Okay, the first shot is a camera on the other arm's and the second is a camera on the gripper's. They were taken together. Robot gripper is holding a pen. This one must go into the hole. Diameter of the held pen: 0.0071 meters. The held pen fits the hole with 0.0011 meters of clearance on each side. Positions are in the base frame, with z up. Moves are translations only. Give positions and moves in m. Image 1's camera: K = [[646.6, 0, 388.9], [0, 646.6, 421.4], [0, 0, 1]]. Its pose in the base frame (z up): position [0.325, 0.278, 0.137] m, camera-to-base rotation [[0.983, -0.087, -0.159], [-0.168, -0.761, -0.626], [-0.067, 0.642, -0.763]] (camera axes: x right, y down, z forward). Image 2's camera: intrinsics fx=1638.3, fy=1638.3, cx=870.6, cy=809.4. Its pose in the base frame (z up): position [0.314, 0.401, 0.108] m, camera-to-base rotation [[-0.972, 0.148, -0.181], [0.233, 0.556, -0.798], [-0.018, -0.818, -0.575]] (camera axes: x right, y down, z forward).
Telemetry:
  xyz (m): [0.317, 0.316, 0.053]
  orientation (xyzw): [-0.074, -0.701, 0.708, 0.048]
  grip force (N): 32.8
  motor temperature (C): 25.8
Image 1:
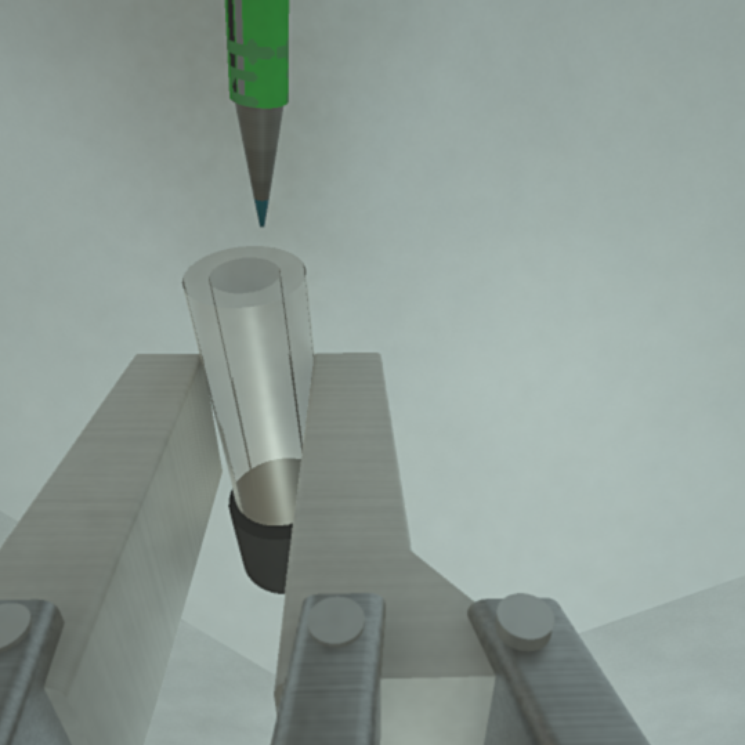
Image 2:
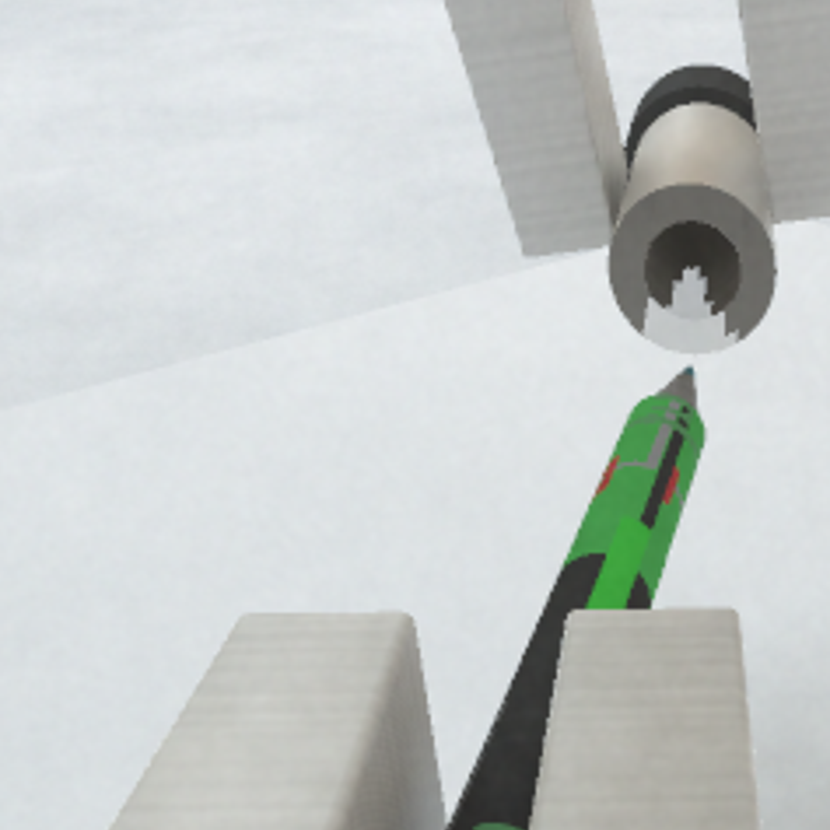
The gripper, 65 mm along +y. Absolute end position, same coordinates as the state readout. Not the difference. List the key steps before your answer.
Now at [0.317, 0.316, 0.053]
Move by [0.000, 0.065, 0.000]
x: 0.317 + 0.000 = 0.317
y: 0.316 + 0.065 = 0.381
z: 0.053 + 0.000 = 0.053
Answer: [0.317, 0.381, 0.053]
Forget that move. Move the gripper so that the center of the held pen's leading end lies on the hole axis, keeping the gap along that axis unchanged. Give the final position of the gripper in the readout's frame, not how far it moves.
[0.316, 0.316, 0.062]
